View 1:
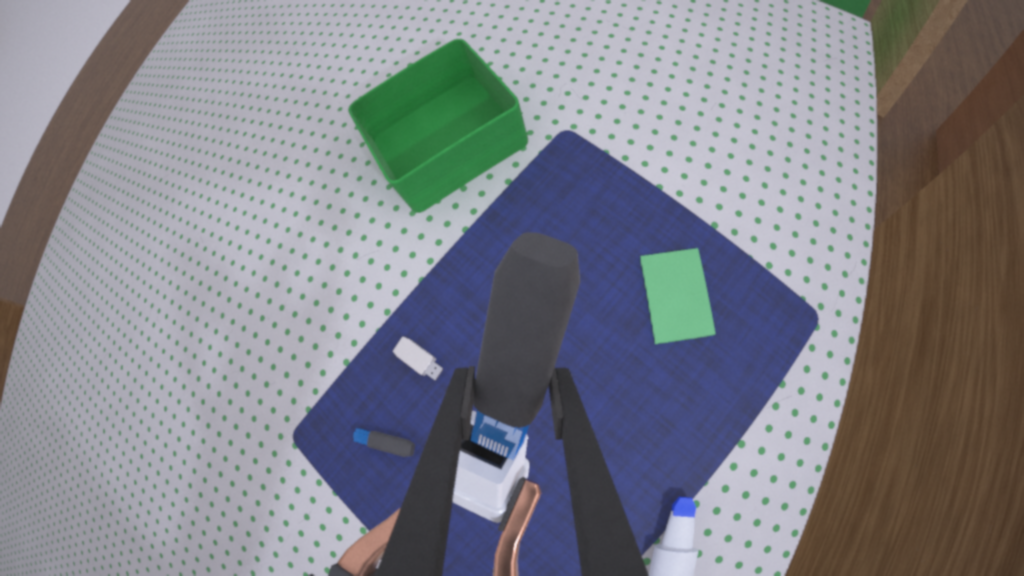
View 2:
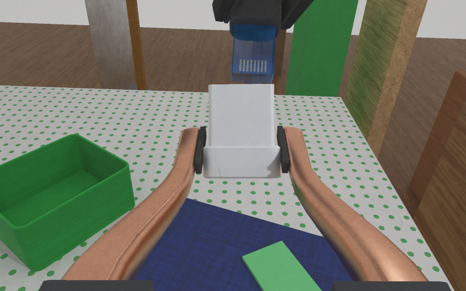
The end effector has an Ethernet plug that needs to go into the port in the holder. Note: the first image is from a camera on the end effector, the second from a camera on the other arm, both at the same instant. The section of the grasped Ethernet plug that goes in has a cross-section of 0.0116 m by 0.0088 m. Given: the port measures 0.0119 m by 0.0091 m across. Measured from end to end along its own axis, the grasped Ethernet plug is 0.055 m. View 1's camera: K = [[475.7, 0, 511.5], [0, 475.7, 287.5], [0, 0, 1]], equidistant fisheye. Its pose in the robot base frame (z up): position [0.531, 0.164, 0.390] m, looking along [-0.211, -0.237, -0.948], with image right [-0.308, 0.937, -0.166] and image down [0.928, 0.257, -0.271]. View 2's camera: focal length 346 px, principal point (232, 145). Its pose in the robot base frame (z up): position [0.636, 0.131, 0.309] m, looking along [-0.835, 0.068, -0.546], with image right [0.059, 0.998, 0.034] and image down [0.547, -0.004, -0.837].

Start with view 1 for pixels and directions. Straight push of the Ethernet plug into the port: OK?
No. Tilt the Ethernet plug's tail end 8 deg to the left and 8 deg nearer to the camera, pivoting on its leading end. Move the Ethernet plug 3.1 mm to the left and 0.7 mm further from the camera. Then push it straight in.
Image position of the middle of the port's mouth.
(485, 446)
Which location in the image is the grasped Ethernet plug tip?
(497, 442)
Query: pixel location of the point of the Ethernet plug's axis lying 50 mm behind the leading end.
(539, 272)
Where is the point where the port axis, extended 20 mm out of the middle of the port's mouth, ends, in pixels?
(484, 402)
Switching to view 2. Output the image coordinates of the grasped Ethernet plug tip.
(252, 78)
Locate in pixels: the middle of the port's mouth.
(241, 89)
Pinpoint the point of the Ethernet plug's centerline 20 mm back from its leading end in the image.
(255, 15)
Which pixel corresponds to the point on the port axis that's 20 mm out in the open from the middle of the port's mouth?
(240, 19)
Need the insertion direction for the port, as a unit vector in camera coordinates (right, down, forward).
[0.01, 1.00, -0.02]
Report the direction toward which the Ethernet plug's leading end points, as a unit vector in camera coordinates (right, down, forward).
[-0.06, 0.98, -0.21]
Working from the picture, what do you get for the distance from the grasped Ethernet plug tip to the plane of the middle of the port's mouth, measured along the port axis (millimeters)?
3.4 mm
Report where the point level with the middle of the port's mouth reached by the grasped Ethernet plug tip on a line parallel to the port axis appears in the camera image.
(252, 90)
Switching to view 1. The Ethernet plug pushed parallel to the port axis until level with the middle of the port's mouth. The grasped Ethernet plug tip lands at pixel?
(497, 448)
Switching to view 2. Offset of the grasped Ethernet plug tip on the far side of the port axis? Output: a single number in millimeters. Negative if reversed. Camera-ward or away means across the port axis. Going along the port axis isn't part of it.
0.9
